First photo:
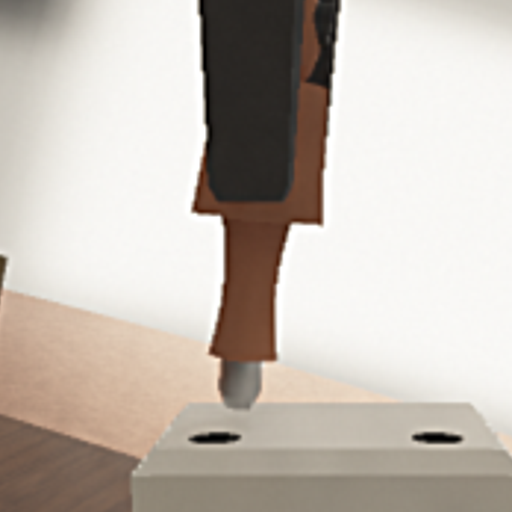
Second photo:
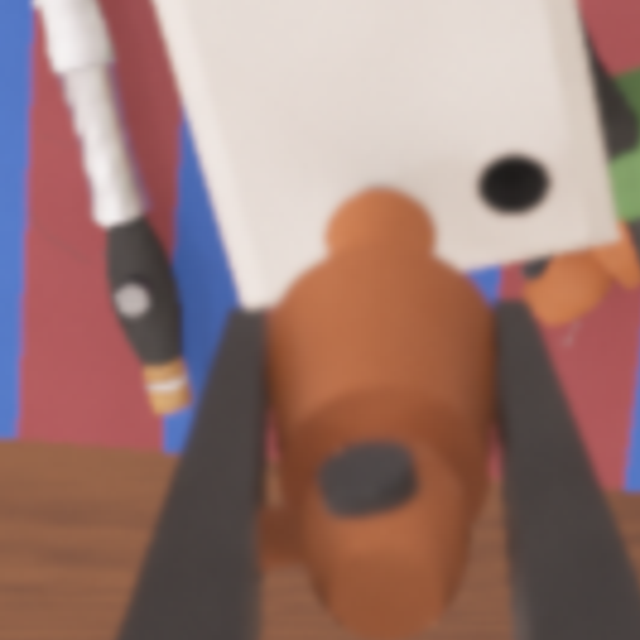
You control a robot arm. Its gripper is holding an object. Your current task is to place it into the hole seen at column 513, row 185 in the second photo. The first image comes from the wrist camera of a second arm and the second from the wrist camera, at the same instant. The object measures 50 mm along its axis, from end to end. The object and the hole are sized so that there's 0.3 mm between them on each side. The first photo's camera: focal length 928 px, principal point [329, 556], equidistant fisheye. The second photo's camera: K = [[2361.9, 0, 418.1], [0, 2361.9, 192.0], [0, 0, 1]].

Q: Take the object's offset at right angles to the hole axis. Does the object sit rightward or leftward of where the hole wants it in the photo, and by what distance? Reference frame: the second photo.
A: Leftward, 10.0 mm

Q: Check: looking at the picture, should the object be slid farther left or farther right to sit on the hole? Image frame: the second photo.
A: Farther right

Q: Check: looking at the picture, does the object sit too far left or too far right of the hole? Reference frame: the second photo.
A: Too far left

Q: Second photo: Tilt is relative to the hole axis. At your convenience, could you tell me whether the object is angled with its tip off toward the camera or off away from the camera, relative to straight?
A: Away

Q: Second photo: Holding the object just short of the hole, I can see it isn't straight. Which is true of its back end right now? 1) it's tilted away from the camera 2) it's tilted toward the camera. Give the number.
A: 2

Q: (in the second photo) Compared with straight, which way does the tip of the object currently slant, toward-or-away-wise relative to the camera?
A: Away from the camera
